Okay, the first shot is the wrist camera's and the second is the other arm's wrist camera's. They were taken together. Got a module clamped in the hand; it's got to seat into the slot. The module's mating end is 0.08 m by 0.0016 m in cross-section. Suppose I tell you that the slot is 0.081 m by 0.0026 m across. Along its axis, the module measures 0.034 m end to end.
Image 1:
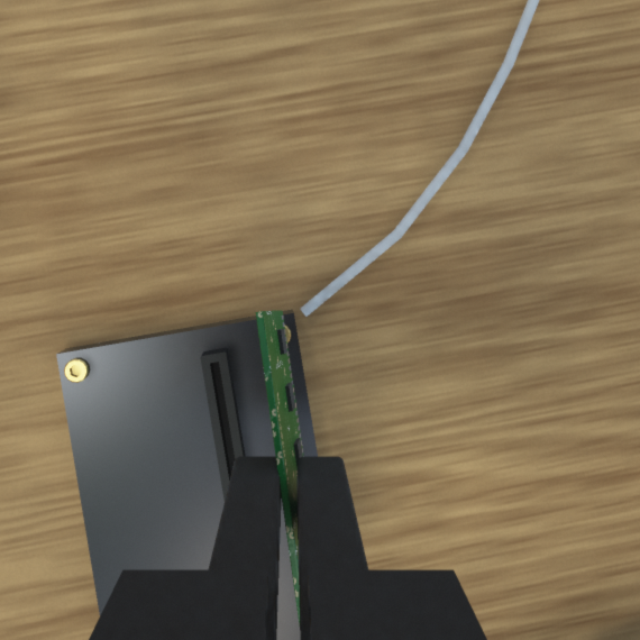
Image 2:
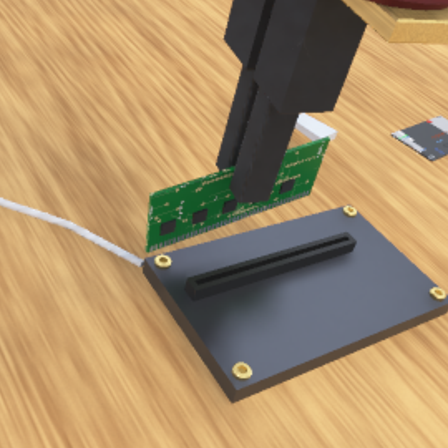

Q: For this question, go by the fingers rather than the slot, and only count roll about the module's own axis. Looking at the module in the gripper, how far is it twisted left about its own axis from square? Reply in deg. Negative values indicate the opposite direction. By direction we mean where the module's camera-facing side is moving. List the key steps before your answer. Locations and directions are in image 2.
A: Across its leading end, its midline runs from (150, 250) to (305, 195)
Square in the fingers, that would run from (144, 239) to (311, 204)
So it's rolled about 9° right
Answer: -9
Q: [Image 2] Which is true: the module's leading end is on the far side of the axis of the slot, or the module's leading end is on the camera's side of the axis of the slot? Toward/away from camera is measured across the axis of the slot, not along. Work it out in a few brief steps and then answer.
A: Image 2: leading end at (231, 221), slot at (277, 258)
Image 1: leading end at (301, 457), slot at (237, 502)
Let g be the gap along the axis, d the offset away from image 2's camera, and s the offset to the right in image 2
s ≈ -23.1 mm
In image 2 it looks 8.4 mm out along the axis: 0.77 g + 0.64 d + 0.04 s = 8.4
In image 1 it looks 16.0 mm across the axis (right is positive): 0.86 d - 0.5 s = 16.0
Solving: g = 7.8 mm, d = 5.2 mm
Answer: Far side
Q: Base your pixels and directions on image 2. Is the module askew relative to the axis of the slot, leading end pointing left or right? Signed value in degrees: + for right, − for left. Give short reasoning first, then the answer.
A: Leading end at (231, 221)
10 mm back along its center line: (235, 206)
If it were straight, that would be at (237, 202)
The difference has a component of 0.2 px left
At about 2.43 px/mm, that's 0.2 / 2.43 = 0.1 mm
Its tail end leans asin(0.1 / 10) = 1° that way, so its leading end points right
Answer: 1
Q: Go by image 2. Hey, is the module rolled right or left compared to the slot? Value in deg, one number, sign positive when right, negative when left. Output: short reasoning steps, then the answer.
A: Across its leading end, its midline runs from (150, 250) to (305, 195)
Matched to the slot, that would run from (150, 251) to (304, 194)
So it's rolled about 1° left
Answer: -1
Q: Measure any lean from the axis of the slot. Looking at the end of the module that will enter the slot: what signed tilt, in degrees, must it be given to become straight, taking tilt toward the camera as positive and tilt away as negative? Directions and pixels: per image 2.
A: 12°
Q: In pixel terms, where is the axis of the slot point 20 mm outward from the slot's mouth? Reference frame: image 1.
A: (233, 541)
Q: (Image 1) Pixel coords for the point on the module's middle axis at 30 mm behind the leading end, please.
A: (287, 493)
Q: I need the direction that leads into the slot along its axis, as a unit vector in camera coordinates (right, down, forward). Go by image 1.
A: [-0.04, 0.01, 1.00]
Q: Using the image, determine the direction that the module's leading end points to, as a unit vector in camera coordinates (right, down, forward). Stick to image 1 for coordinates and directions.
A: [0.12, 0.14, 0.98]
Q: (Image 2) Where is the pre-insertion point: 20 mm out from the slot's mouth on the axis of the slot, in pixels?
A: (290, 222)
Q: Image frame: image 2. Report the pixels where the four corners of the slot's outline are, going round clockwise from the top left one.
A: (196, 280), (345, 236), (348, 240), (199, 284)
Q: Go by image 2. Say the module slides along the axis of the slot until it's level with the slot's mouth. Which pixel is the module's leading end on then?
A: (228, 235)
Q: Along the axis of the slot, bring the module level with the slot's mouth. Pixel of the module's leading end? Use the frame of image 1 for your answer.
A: (299, 446)
